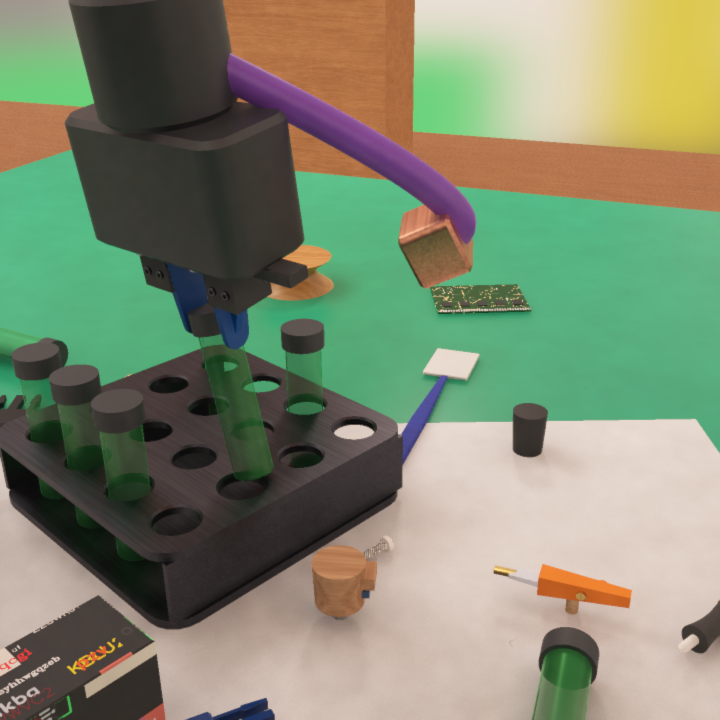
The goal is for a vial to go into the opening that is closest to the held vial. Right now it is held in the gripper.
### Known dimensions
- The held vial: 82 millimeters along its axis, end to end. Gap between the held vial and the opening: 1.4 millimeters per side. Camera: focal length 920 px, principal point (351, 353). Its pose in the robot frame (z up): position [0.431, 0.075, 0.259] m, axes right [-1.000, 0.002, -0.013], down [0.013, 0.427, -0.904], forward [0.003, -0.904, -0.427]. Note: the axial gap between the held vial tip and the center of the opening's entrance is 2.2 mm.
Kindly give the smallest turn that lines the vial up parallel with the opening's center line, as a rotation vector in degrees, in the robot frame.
[-9, -11, 0]

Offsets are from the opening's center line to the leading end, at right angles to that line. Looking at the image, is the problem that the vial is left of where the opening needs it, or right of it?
It's right of it.

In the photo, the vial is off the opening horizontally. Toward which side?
The right side

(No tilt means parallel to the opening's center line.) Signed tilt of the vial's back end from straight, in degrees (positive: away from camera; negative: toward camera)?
+10.4°

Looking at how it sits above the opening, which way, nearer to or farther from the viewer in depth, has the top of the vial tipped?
Away from the viewer

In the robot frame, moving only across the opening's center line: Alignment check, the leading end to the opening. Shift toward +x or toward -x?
+x

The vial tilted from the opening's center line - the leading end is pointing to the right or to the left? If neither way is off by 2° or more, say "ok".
right

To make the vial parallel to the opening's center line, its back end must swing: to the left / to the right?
right

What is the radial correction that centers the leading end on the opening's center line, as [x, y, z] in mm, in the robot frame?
[5.3, 7.0, 0.0]

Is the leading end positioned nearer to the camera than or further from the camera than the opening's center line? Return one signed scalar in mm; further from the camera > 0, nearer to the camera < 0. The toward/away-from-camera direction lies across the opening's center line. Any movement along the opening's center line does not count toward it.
6.2

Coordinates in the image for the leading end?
(254, 473)

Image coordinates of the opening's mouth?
(241, 485)

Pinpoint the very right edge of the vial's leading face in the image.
(272, 468)

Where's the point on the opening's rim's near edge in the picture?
(242, 498)

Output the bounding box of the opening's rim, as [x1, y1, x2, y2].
[218, 472, 265, 498]

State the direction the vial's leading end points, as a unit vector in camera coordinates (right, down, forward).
[0.20, 0.94, 0.27]

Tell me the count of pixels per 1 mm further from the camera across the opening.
1.2

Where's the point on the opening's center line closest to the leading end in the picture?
(241, 481)

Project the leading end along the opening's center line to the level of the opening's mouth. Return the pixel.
(254, 476)
